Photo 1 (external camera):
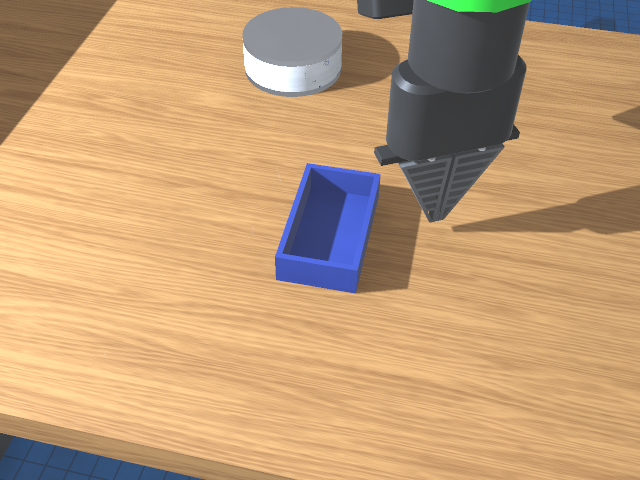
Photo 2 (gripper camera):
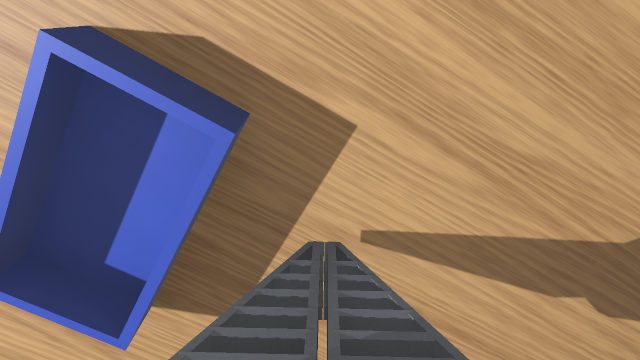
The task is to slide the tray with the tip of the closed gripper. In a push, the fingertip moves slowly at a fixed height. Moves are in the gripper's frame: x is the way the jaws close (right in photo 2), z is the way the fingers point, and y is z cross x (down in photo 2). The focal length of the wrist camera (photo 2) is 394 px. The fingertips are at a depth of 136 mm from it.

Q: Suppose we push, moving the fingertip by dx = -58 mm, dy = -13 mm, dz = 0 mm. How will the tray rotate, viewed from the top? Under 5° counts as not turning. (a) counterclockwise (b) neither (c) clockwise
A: b

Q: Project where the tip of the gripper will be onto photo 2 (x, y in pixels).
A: (151, 211)

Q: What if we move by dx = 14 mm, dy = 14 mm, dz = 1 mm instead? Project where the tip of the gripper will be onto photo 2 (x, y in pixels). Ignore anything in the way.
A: (362, 279)

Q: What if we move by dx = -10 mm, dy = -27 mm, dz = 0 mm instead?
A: (294, 176)
